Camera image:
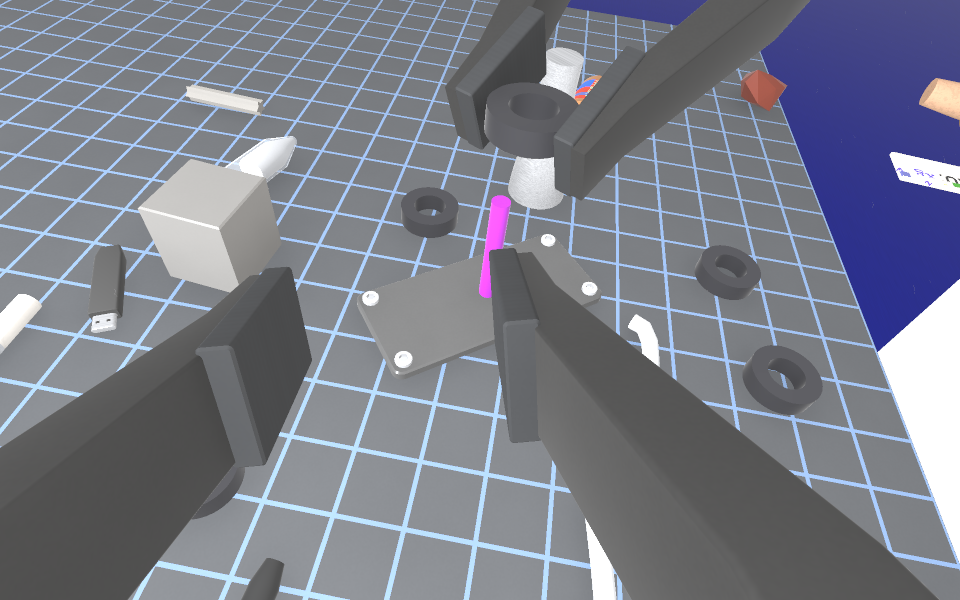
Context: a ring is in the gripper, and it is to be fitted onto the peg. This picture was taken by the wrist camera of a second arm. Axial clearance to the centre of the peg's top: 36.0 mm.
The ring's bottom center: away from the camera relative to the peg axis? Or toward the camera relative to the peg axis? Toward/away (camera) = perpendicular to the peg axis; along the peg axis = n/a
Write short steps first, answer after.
Bottom at [529, 132], peg at [501, 201]
Gap along the axis ≈ 36.0 mm
Pushed straight on, it lands at [512, 221]
Its miss has a component of 17.9 px toward the camera
Scale that way ≈ 1.8 px/mm
Offset = 17.9 / 1.8 = 9.9 mm
Final answer: toward

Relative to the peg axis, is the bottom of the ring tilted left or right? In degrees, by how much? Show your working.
Bottom at [529, 132]
10 mm back along its center line: [534, 102]
If it were straight, that would be at [535, 102]
The difference has a component of 0.5 px left
At about 3.45 px/mm, that's 0.5 / 3.45 = 0.1 mm
Its back end leans asin(0.1 / 10) = 1° that way, so its bottom points right
Final answer: right, 1 degree

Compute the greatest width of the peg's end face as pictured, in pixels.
20 px

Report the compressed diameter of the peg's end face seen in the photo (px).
12 px

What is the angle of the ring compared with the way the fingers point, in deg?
68 degrees

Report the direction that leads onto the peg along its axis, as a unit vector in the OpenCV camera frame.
[-0.10, 0.65, 0.76]

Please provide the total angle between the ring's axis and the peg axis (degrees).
1 degree
